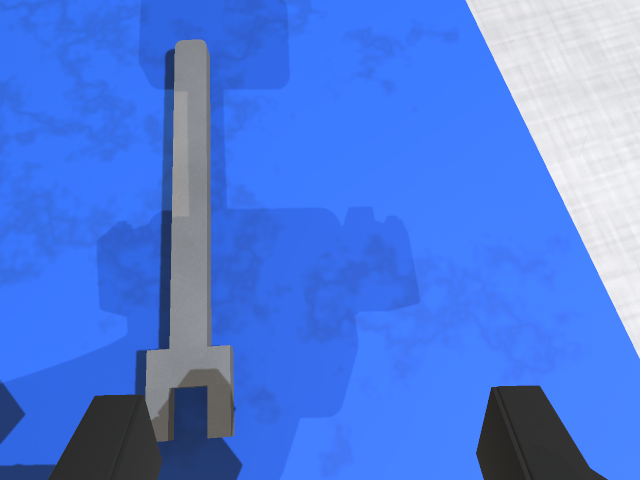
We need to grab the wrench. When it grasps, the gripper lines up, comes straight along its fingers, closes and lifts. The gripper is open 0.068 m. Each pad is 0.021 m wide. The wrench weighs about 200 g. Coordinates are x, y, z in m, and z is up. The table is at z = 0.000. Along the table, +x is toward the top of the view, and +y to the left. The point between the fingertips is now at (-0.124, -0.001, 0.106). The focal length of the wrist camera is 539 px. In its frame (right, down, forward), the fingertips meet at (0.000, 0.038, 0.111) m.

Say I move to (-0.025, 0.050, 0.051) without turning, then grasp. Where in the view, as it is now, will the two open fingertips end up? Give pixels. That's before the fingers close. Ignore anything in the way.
(79, 128) and (270, 124)

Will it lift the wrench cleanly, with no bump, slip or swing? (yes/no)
no
